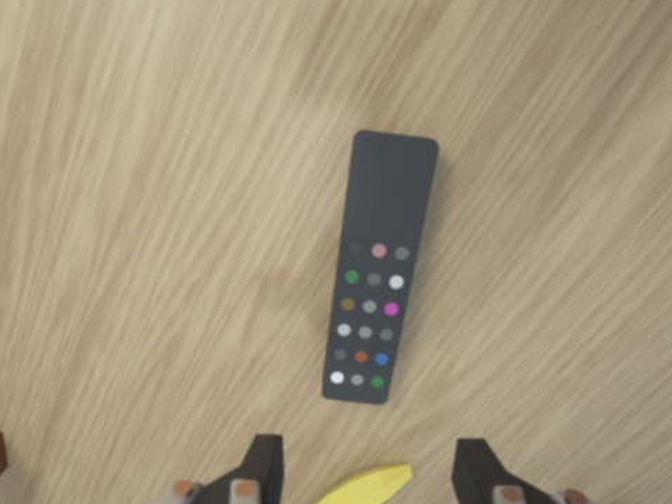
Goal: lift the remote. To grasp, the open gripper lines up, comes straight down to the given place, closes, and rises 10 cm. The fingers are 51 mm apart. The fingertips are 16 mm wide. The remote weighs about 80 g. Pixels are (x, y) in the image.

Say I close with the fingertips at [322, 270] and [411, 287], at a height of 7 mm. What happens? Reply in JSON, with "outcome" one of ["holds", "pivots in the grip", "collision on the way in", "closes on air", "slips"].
{"outcome": "holds"}
